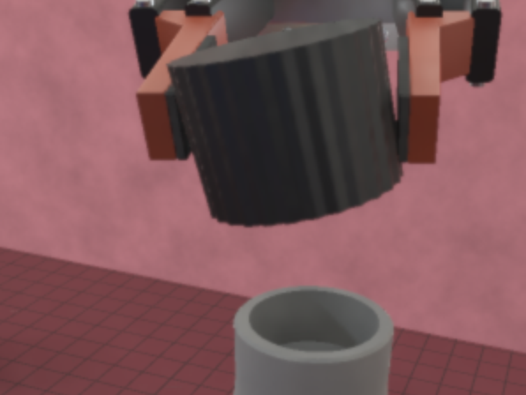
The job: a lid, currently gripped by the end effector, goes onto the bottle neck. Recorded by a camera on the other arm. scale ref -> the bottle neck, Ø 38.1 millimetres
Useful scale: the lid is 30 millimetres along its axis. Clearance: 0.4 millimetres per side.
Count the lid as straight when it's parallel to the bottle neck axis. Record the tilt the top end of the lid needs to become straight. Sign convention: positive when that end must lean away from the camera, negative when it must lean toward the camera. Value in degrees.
-2°
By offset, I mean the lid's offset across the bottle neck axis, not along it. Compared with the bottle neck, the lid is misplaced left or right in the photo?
Left
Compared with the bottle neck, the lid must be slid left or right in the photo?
Right
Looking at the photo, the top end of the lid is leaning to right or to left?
left
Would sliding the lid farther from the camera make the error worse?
Yes
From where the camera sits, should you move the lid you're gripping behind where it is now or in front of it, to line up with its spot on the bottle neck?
In front
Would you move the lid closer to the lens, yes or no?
Yes
